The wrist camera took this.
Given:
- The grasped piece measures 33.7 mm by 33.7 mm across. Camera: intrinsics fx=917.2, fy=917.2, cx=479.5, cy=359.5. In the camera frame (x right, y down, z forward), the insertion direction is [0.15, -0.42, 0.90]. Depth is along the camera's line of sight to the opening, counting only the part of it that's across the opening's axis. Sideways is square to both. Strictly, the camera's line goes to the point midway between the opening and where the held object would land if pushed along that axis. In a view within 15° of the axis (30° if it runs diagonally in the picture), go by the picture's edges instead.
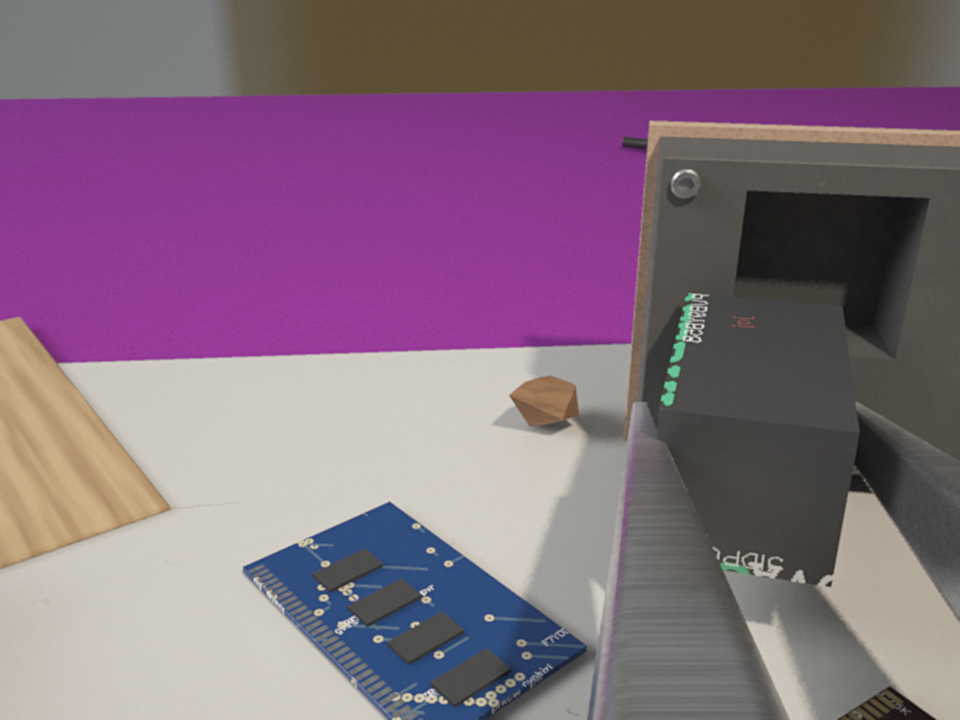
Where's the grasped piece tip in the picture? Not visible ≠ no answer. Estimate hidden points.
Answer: [755, 365]
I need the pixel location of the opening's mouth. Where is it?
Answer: [822, 277]
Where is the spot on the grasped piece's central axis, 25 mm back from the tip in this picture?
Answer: [751, 418]
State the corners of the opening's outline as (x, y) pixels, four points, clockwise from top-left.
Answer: [746, 190], [930, 197], [895, 359], [726, 348]
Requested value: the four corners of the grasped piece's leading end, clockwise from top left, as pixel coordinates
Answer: [686, 293], [842, 305], [821, 436], [677, 419]
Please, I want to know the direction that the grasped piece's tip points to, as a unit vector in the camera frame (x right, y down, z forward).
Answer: [0.28, -0.44, 0.85]
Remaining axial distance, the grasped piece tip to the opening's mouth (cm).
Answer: 0.48 cm
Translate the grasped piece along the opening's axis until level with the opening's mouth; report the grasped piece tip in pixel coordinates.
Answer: [752, 357]
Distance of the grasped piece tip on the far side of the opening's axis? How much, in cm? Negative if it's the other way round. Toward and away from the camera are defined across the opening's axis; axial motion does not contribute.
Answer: 1.28
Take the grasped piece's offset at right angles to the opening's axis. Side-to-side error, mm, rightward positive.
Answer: -21.0 mm
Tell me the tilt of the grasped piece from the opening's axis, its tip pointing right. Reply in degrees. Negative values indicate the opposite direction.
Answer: 8
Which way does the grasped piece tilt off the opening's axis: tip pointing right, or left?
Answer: Right
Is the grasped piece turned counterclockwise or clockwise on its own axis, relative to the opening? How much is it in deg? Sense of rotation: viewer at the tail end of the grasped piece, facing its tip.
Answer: 2° counterclockwise
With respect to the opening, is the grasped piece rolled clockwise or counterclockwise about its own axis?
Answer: Counterclockwise
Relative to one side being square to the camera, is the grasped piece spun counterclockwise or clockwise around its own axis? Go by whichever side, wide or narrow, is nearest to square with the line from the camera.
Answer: Clockwise
